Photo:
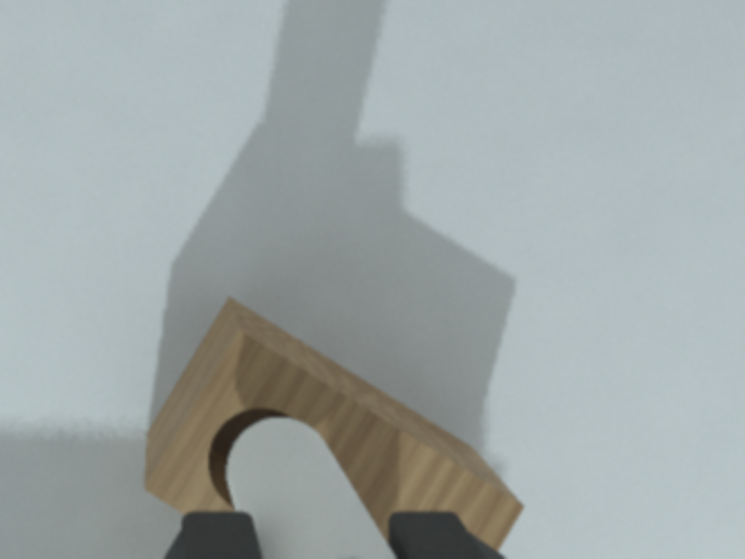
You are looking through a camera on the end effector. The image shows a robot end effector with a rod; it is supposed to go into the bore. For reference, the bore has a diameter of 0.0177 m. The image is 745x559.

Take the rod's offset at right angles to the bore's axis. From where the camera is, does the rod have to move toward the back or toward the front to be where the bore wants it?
back
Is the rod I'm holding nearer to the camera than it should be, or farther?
It's nearer than it should be.
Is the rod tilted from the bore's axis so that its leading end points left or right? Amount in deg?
left, 2°
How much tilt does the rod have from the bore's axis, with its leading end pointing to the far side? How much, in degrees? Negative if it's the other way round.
+1
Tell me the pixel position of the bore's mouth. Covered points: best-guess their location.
(261, 462)
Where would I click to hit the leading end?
(279, 470)
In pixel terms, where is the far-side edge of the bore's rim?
(276, 515)
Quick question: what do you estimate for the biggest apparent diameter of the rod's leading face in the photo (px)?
99 px
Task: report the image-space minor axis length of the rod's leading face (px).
96 px
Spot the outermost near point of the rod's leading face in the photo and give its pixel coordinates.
(266, 423)
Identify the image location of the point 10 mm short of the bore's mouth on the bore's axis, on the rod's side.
(266, 481)
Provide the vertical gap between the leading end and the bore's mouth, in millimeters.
10.5 mm
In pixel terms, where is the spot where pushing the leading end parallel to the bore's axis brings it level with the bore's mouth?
(273, 451)
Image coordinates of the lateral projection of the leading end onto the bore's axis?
(267, 482)
